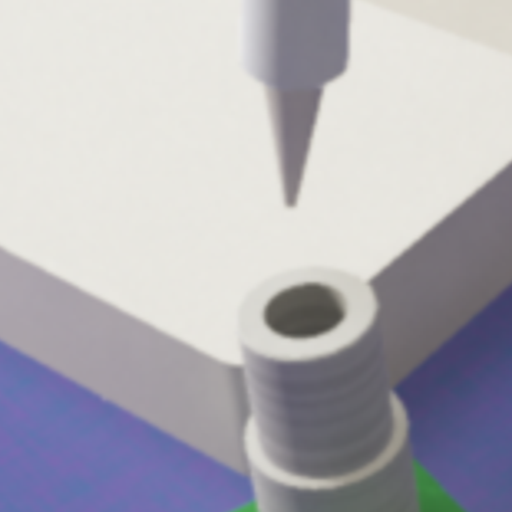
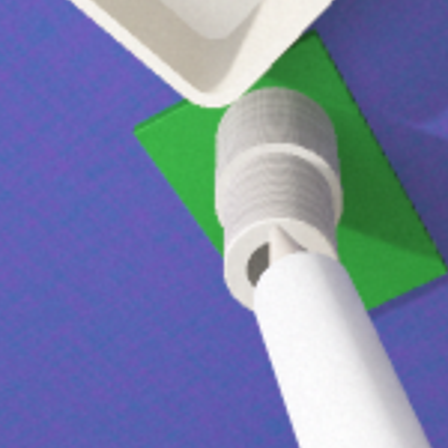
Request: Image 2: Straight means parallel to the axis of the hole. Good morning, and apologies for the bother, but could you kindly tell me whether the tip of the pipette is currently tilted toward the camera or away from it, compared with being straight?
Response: Away

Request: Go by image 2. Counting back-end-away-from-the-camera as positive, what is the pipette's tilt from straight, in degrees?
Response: -5.7 degrees

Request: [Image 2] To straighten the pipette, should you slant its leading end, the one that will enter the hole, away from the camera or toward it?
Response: toward

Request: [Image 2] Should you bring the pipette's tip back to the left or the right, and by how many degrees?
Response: The right, 9.1°

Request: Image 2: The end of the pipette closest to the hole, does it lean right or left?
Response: It leans left.

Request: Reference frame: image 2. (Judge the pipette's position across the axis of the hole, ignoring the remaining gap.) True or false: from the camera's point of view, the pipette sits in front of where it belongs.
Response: True

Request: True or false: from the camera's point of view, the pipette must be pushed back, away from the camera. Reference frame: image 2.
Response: True

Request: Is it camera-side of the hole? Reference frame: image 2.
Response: Yes.
